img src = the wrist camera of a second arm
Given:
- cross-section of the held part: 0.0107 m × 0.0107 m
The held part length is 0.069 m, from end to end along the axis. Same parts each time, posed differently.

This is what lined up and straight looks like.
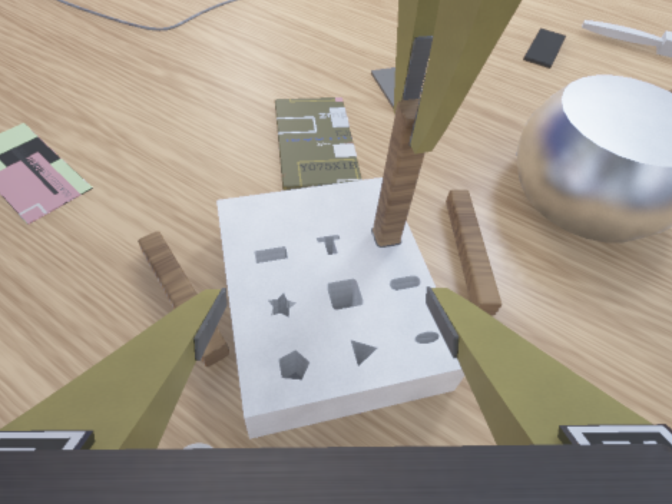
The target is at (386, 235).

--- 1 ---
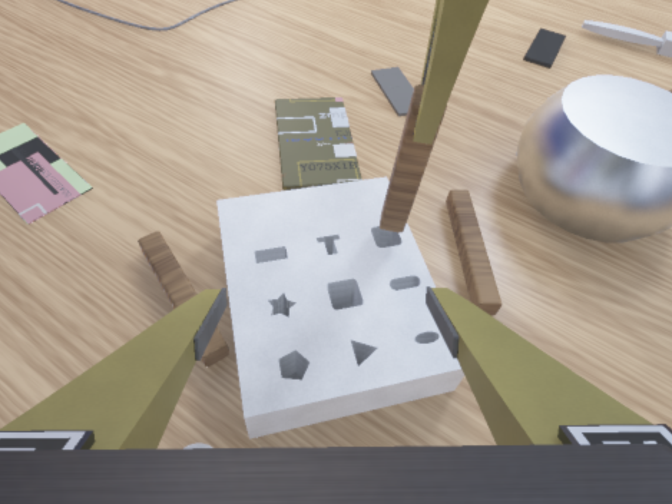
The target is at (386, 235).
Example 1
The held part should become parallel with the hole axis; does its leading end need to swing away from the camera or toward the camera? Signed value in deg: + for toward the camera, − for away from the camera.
4
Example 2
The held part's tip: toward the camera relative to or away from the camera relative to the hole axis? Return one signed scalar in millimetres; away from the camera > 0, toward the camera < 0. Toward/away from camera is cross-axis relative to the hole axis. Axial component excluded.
2
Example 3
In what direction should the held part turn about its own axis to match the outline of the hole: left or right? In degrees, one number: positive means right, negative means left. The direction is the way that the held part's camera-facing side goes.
23
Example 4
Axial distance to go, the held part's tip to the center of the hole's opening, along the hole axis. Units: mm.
8 mm

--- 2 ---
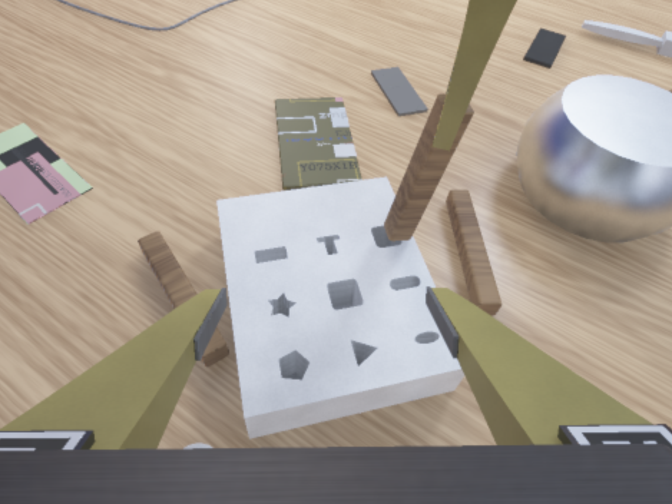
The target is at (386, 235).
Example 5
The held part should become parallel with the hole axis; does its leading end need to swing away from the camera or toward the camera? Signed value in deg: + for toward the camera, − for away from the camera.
-3
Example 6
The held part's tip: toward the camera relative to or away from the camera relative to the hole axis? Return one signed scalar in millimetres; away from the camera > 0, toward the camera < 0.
2
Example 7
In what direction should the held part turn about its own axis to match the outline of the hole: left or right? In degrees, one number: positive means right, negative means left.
2
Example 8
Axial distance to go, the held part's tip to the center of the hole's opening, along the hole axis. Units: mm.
2 mm

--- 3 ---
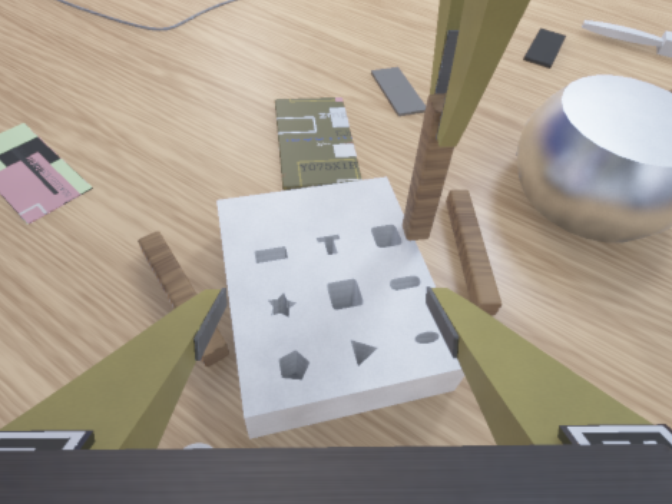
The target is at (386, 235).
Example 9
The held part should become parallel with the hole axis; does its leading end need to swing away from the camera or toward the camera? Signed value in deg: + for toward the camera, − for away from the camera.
0
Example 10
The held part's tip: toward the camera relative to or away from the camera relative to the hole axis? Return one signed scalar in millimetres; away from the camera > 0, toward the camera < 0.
7
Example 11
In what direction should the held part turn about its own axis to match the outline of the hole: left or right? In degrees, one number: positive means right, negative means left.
6
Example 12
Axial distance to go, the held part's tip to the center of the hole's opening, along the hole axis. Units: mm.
0 mm
